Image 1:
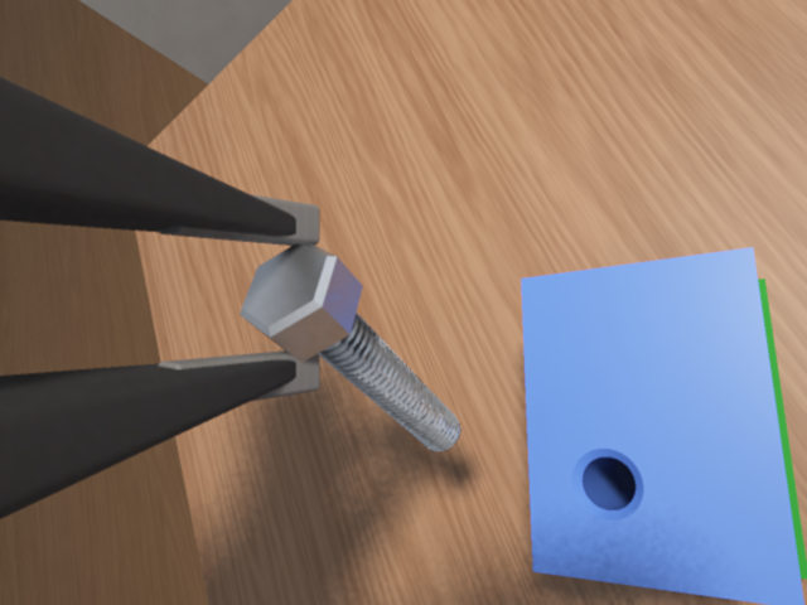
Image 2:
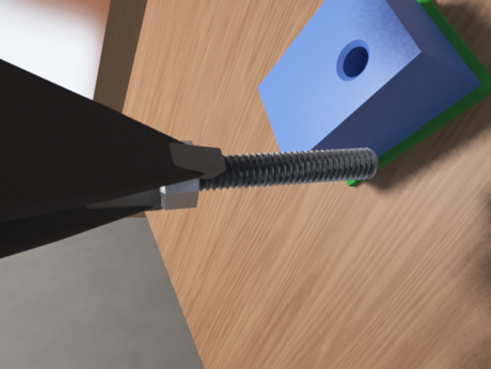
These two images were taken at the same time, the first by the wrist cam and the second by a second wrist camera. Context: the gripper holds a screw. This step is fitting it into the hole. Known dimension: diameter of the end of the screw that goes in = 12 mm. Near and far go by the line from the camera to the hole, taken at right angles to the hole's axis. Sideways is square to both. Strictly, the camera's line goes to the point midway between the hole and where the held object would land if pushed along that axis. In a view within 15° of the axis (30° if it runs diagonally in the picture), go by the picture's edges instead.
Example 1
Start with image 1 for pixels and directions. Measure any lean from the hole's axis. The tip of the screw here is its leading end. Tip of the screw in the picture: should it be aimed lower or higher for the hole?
higher

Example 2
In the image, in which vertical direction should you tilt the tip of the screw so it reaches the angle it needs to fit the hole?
Up

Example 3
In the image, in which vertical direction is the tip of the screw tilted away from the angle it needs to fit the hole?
Down

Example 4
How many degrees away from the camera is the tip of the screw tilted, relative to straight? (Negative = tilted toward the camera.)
6°

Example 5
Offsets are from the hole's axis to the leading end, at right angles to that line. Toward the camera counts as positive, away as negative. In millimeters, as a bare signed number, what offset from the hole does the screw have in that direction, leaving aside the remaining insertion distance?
-41.5

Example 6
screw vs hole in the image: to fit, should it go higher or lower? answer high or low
low
